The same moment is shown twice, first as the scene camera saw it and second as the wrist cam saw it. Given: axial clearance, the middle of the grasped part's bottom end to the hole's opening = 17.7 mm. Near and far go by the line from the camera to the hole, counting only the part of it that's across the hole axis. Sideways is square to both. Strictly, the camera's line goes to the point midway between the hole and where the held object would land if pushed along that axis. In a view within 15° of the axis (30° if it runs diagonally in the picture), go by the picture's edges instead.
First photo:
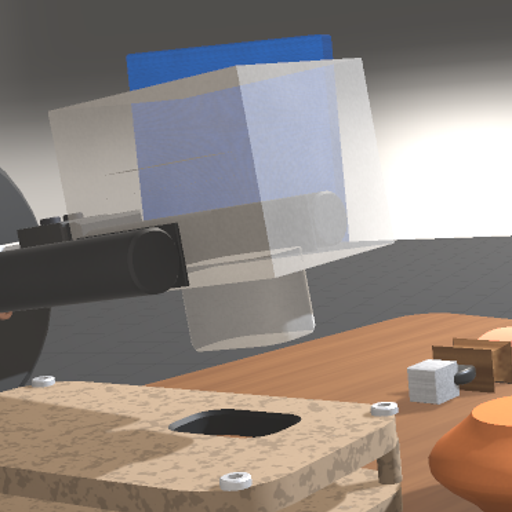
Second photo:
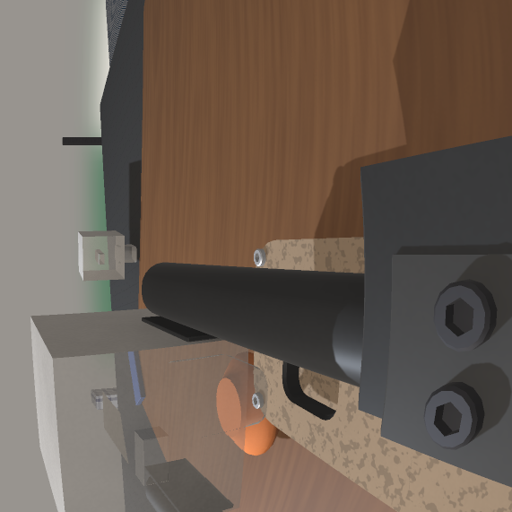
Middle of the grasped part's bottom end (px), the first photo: (254, 340)
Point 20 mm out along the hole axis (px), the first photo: (225, 330)
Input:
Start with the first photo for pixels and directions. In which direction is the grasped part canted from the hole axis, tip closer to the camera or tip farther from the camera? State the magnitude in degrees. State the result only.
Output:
Closer, 4 deg
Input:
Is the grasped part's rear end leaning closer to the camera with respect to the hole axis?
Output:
No
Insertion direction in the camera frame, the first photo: [0.09, 0.99, 0.11]
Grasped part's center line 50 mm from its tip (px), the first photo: (210, 103)
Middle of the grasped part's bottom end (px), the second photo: (242, 386)
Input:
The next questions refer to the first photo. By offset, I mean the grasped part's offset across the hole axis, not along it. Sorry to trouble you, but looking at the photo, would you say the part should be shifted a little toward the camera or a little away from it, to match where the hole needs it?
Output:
away
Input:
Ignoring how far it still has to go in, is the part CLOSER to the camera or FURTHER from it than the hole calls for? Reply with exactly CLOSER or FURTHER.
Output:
CLOSER
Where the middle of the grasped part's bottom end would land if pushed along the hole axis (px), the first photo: (262, 423)
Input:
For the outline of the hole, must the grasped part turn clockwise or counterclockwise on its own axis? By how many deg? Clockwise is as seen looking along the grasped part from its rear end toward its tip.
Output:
0 deg
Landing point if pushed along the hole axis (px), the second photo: (295, 377)
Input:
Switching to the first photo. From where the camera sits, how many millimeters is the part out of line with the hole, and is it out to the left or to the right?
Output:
6 mm, to the right
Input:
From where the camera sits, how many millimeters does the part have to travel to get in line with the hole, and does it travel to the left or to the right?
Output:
6 mm, to the left
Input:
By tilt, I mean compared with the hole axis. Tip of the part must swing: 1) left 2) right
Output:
1
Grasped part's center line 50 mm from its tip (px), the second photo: (61, 414)
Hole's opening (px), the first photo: (234, 422)
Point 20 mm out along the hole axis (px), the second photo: (245, 391)
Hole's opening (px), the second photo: (308, 380)
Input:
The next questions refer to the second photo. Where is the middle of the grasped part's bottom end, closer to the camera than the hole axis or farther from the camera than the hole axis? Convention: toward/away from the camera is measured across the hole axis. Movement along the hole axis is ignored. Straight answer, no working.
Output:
Farther
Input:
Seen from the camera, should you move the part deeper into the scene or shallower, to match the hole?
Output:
Shallower
